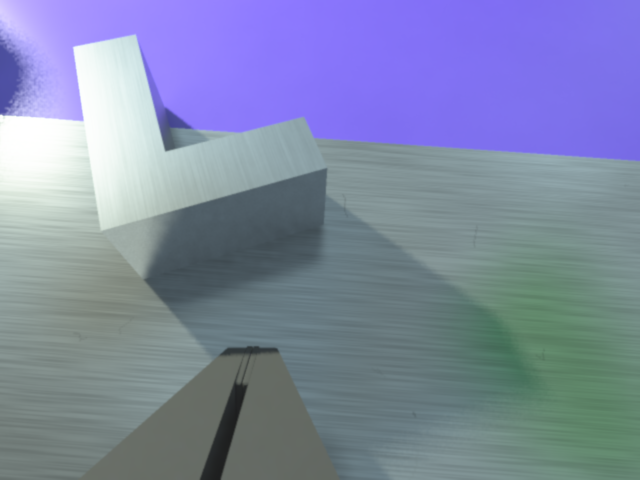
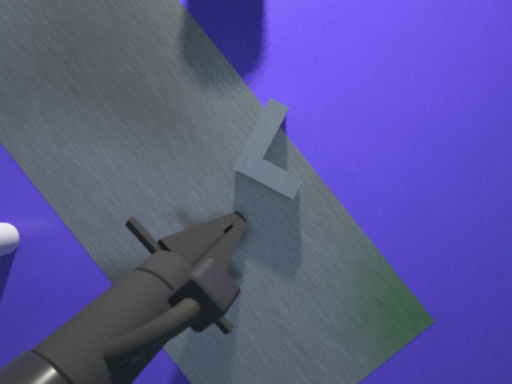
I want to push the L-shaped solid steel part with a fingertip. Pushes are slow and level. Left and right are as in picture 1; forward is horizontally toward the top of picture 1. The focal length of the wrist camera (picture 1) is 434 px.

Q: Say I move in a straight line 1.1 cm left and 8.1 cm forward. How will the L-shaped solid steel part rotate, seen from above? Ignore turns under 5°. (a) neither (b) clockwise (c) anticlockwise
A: c
